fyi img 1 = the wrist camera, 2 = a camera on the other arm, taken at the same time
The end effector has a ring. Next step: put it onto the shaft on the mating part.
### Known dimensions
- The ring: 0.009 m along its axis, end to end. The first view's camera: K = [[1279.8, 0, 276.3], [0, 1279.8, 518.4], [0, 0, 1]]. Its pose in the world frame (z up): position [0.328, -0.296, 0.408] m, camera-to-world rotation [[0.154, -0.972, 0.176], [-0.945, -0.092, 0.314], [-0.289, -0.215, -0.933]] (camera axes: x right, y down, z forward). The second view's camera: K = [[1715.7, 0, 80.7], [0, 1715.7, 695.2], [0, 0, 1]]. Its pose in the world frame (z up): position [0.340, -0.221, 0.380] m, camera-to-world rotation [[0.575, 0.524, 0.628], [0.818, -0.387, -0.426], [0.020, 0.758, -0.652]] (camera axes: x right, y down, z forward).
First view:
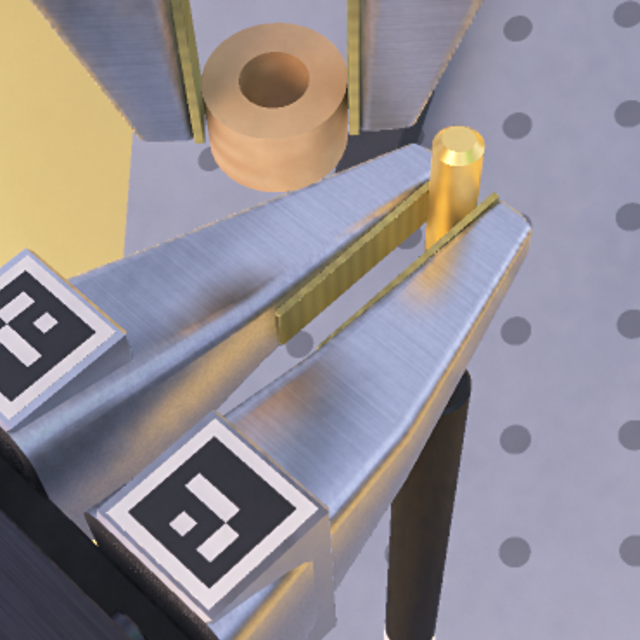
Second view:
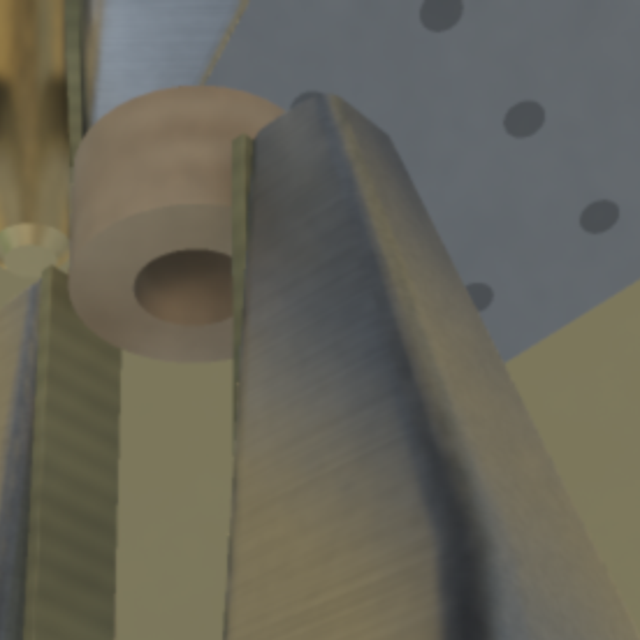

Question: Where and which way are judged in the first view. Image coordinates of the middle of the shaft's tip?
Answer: (459, 139)

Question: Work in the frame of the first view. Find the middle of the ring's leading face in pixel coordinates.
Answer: (278, 136)

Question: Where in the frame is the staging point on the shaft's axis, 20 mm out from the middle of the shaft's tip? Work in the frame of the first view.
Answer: (473, 1)

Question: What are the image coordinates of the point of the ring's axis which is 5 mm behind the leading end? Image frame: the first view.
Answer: (276, 106)

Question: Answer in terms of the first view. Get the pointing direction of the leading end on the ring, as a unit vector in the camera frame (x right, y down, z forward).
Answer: [0.06, 0.38, 0.92]

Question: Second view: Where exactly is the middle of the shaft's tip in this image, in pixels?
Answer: (30, 261)

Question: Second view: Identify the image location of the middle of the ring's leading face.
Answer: (194, 171)

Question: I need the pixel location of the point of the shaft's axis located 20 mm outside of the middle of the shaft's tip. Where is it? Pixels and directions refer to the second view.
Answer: (31, 499)

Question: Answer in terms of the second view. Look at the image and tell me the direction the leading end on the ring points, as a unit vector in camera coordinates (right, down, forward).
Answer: [0.03, -0.91, 0.41]

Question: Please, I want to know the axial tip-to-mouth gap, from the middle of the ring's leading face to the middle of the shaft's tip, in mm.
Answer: 6.7

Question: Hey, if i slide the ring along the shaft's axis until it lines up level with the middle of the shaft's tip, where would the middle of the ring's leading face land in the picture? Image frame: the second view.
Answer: (190, 87)

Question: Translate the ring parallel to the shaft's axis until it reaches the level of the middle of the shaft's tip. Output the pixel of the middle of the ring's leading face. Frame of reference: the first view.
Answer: (281, 177)

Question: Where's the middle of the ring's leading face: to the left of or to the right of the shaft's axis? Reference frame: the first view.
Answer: left

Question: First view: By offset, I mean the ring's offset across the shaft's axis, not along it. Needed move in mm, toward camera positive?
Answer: -5.6 mm

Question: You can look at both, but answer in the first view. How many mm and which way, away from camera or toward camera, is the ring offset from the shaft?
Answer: 5.6 mm toward the camera.

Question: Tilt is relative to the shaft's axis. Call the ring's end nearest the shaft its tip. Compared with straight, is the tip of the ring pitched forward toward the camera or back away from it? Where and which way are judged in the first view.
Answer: The tip is pitched back away from the camera.
